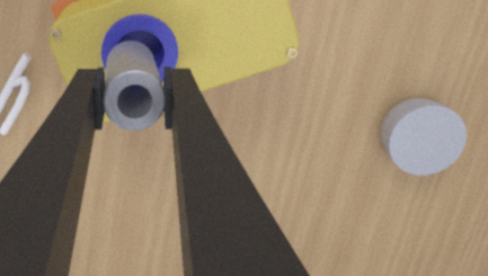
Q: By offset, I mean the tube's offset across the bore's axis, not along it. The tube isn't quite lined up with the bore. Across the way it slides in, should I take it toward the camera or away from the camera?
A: toward
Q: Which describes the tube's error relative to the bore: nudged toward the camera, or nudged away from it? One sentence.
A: It's nudged away from the camera.
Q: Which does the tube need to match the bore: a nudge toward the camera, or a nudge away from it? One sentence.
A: It needs a nudge toward the camera.
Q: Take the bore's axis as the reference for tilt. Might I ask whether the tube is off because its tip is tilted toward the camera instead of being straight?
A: No
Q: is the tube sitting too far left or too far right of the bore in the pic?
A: too far left
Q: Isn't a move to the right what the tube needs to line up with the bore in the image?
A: Yes
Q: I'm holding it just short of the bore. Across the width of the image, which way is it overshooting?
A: To the left.
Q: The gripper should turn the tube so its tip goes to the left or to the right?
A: So the tip goes to the right.
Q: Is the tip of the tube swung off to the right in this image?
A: No.
